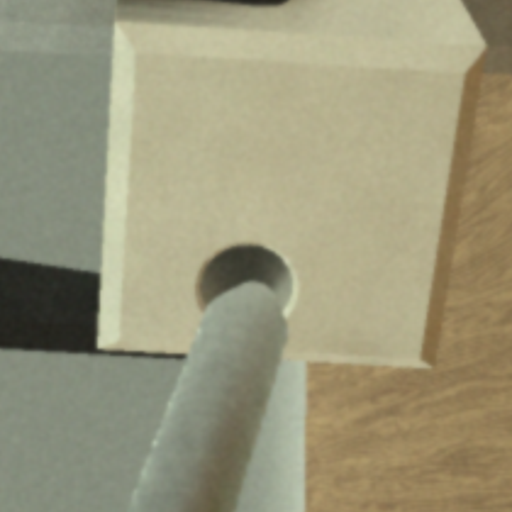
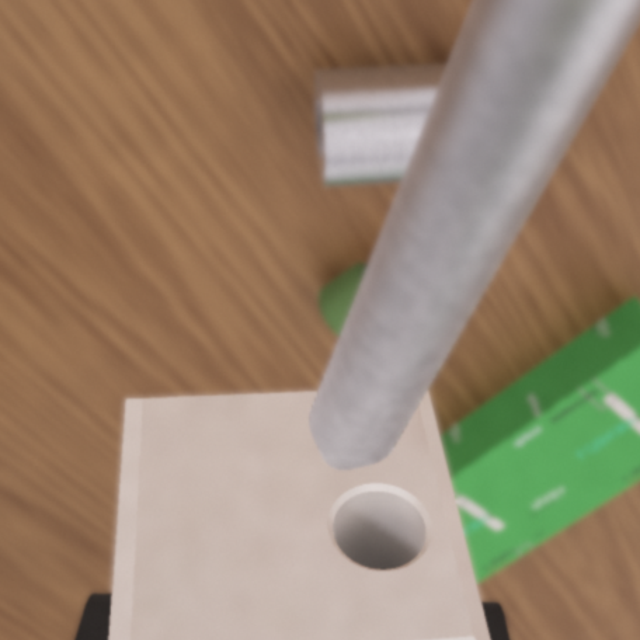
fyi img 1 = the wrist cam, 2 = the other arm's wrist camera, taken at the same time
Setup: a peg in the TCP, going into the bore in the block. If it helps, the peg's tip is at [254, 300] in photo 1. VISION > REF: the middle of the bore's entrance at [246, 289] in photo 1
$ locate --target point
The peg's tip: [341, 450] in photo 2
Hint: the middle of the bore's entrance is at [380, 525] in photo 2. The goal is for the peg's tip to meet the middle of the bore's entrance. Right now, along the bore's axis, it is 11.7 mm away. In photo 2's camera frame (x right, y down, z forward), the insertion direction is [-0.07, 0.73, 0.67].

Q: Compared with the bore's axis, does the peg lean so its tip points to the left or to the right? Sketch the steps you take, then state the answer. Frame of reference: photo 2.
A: Tip at [341, 450]
30 mm back along its center line: [451, 223]
If it were straight, that would be at [371, 150]
The difference has a component of 87.8 px to the right
At about 15.95 px/mm, that's 87.8 / 15.95 = 5.5 mm
Its tail end leans asin(5.5 / 30) = 11° that way, so its tip points to the left
Final answer: Left
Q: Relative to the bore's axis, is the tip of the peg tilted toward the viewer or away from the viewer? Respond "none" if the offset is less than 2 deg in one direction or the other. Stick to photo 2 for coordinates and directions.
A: Away
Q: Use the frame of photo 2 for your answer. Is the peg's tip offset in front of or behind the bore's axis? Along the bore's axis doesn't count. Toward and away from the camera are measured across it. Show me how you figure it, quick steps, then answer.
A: Photo 2: tip at [341, 450], bore at [380, 525]
Photo 1: tip at [254, 300], bore at [246, 289]
Let g be the gap along the axis, d the offset away from photo 2's camera, and s the offset to the right in photo 2
s ≈ -4.3 mm
In photo 2 it looks 5.7 mm out along the axis: 0.58 g + 0.81 d + 0.03 s = 5.7
In photo 1 it looks 0.6 mm across the axis (right is positive): 0.92 d - 0.4 s = 0.6
Solving: g = 11.8 mm, d = -1.2 mm
Final answer: In front
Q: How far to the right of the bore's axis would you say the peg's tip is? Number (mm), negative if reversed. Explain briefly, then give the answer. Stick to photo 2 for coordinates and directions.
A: Tip at [341, 450], bore at [380, 525]
Gap along the axis ≈ 11.7 mm
Pushed straight in, it lands at [333, 530]
Its miss has a component of 45.3 px to the left
Scale that way ≈ 10.57 px/mm
Offset = 45.3 / 10.57 = 4.3 mm
Final answer: -4.3
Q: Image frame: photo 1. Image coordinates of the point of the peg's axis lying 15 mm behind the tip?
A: [221, 397]
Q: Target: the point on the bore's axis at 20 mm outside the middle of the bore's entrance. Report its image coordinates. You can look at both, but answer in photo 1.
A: [256, 389]
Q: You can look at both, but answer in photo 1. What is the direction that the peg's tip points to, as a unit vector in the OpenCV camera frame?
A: [0.22, -0.56, 0.80]
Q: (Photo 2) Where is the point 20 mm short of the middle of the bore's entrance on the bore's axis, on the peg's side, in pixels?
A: [402, 379]
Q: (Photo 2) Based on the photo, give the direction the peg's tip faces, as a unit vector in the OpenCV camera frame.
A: [-0.23, 0.57, 0.79]
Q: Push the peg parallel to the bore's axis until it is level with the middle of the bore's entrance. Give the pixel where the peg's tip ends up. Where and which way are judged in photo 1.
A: [249, 246]
